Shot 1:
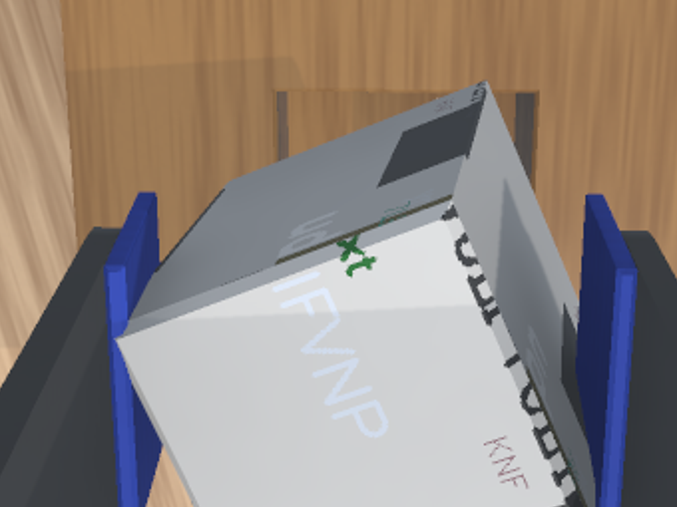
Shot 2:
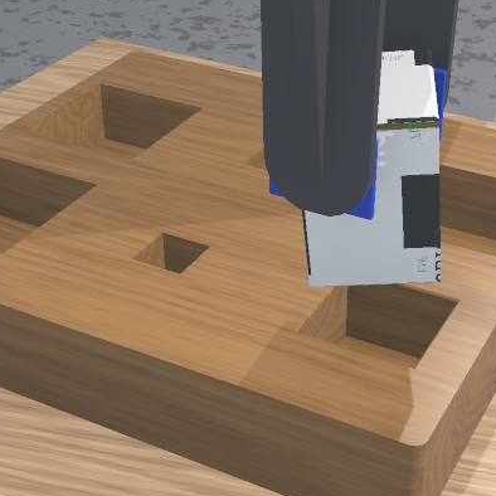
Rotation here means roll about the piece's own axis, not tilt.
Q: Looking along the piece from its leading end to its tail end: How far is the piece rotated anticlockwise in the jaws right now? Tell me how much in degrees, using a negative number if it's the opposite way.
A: -23.8

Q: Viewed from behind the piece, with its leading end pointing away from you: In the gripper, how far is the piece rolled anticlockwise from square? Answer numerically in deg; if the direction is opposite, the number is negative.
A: 23.8

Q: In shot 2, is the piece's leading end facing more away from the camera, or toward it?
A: away
